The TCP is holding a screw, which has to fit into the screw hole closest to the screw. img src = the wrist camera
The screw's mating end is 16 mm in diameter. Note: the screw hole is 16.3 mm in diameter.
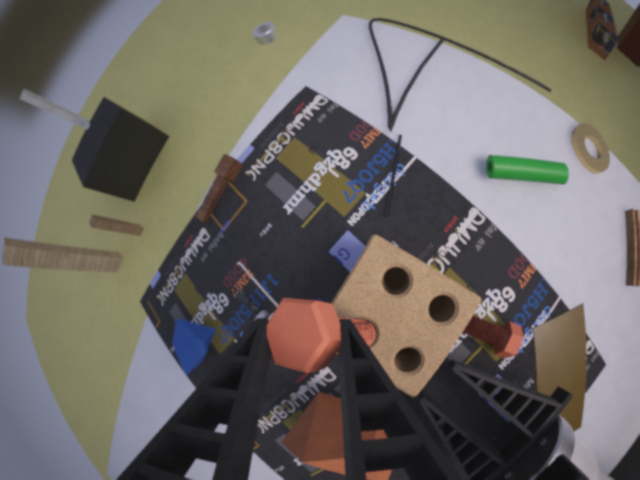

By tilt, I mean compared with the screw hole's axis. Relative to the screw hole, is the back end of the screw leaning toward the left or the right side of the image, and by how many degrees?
Toward the left side, 15 degrees
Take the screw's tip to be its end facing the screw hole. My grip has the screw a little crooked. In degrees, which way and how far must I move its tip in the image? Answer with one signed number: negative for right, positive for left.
15°
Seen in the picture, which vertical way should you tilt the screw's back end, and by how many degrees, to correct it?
Down, 12°
